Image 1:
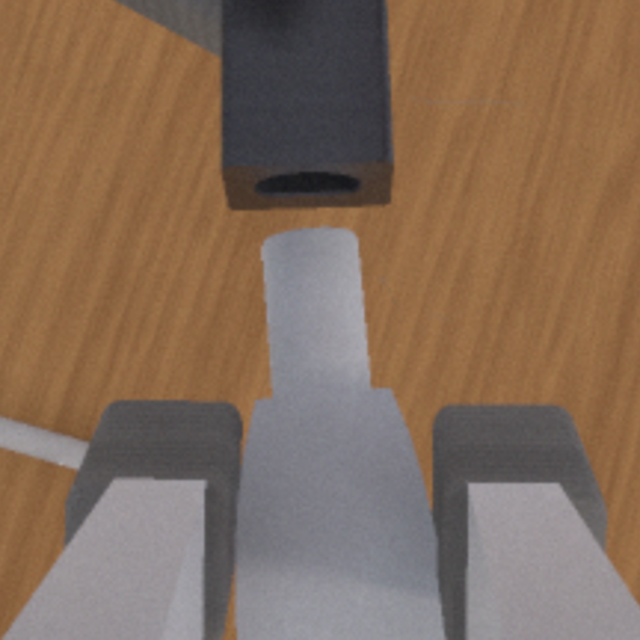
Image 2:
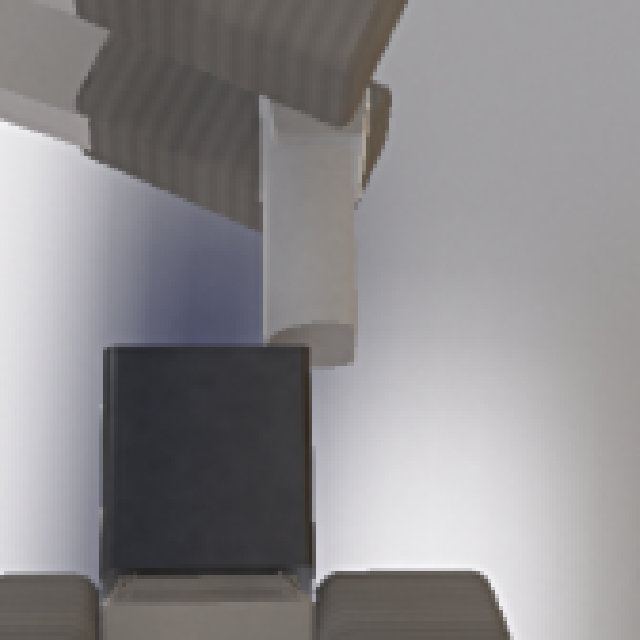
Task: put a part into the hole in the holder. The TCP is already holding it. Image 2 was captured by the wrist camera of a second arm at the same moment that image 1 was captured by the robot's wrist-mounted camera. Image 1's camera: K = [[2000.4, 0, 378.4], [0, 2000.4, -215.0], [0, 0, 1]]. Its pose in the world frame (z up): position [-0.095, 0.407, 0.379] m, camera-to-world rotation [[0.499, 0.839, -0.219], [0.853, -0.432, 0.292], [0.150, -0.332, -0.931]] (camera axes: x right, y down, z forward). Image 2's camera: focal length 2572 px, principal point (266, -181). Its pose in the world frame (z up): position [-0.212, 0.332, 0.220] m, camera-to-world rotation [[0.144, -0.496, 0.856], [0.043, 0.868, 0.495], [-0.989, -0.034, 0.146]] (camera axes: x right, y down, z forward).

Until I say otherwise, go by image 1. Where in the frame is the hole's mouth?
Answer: (308, 187)
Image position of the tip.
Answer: (309, 239)
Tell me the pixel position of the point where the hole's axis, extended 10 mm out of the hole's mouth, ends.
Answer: (311, 337)
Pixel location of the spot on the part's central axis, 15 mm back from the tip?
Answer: (327, 461)
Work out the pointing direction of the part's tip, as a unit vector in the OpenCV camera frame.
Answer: [-0.10, -0.89, 0.44]
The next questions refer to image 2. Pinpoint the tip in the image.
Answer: (323, 345)
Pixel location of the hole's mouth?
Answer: (207, 379)
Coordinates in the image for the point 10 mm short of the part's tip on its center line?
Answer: (318, 185)
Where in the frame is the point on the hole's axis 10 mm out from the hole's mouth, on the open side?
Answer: (206, 213)
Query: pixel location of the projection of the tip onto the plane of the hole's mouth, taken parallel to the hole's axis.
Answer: (324, 378)
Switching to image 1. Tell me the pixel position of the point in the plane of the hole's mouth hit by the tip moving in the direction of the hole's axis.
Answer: (308, 211)
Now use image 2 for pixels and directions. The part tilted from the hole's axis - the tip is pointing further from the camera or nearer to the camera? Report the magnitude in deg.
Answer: 3° nearer
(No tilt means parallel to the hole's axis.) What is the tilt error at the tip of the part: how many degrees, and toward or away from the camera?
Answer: 3° toward the camera
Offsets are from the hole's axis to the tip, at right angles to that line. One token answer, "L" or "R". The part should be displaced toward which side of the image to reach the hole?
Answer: L
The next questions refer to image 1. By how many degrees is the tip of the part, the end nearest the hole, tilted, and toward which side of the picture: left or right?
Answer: 3° to the left
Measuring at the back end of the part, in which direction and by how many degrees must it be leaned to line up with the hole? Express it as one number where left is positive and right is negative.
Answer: +3°
